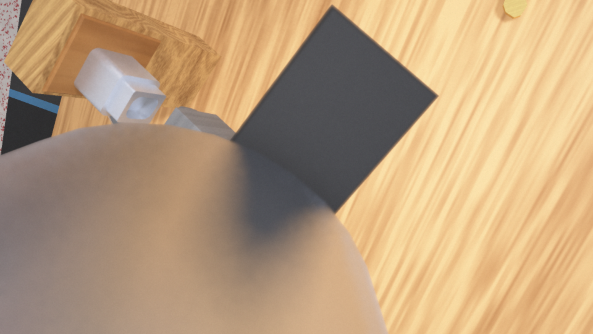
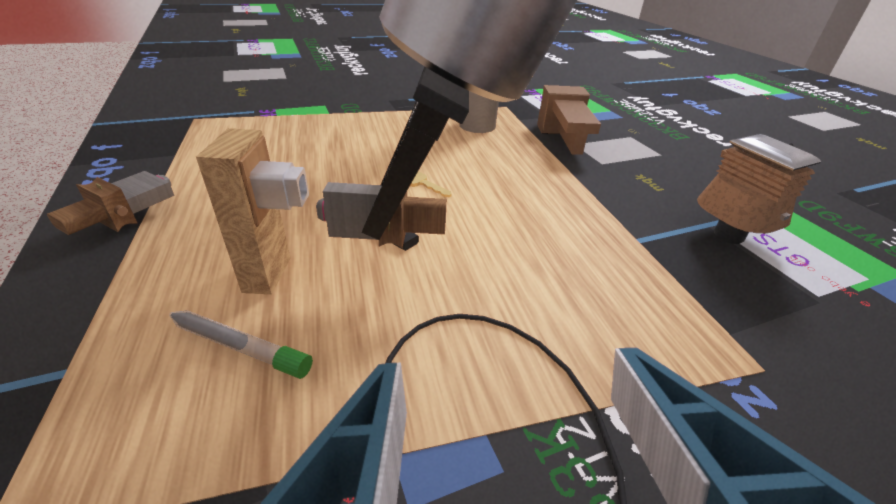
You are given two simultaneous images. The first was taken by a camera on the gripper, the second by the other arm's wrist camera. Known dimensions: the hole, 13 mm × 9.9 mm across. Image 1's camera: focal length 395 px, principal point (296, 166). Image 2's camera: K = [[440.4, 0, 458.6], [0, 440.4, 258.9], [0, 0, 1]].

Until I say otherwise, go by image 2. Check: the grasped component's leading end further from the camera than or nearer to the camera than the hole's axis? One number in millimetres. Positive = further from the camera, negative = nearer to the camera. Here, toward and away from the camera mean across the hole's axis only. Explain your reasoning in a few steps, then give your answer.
Image 2: tip at (318, 209), hole at (303, 187)
Image 1: tip at (181, 114), hole at (142, 108)
Let g be the gap along the axis, d the offset away from image 2's camera, and s the offset downward in image 2
s ≈ 11.5 mm
In image 2 it looks 8.3 mm out along the axis: 0.95 g + 0.32 d - 0.01 s = 8.3
In image 1 it looks -9.2 mm across the axis (down is positive): -1.0 d + 0.08 s = -9.2
Solving: g = 5.4 mm, d = 10.1 mm
=> +10.1
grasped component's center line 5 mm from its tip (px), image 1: (189, 121)
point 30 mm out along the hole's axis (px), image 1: (195, 160)
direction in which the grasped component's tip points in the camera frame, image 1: [-0.72, -0.66, 0.23]
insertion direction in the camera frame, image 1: [-0.72, -0.66, 0.23]
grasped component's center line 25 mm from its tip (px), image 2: (363, 212)
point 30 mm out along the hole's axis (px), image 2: (359, 190)
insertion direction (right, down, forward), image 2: [-1.00, -0.06, -0.02]
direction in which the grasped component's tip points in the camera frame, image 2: [-1.00, -0.06, -0.02]
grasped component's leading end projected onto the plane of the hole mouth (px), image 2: (308, 208)
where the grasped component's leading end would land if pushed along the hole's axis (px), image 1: (172, 105)
